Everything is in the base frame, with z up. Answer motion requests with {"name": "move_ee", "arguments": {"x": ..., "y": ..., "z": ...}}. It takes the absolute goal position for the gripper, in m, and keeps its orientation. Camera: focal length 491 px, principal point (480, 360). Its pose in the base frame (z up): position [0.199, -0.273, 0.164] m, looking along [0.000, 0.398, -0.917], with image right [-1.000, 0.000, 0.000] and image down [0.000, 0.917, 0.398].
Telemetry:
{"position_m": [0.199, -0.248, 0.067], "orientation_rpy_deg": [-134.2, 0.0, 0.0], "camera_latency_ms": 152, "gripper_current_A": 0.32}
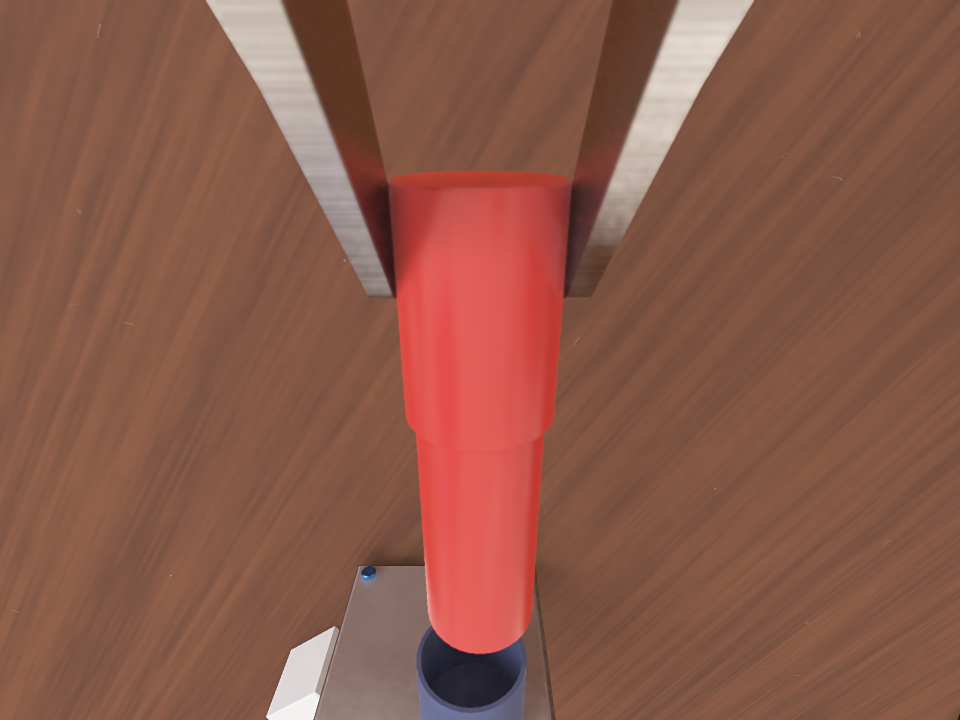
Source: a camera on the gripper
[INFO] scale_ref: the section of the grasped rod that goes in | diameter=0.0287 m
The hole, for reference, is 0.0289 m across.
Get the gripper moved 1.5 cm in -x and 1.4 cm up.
{"name": "move_ee", "arguments": {"x": 0.184, "y": -0.248, "z": 0.081}}

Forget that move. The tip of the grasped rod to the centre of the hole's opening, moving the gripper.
{"name": "move_ee", "arguments": {"x": 0.201, "y": -0.232, "z": 0.069}}
